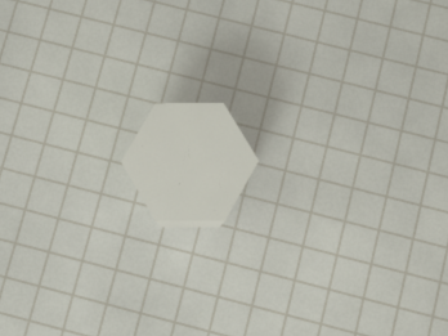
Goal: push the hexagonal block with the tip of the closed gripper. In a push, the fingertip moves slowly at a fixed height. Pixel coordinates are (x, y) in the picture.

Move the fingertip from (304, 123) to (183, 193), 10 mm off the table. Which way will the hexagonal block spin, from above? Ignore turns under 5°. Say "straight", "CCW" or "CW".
CW
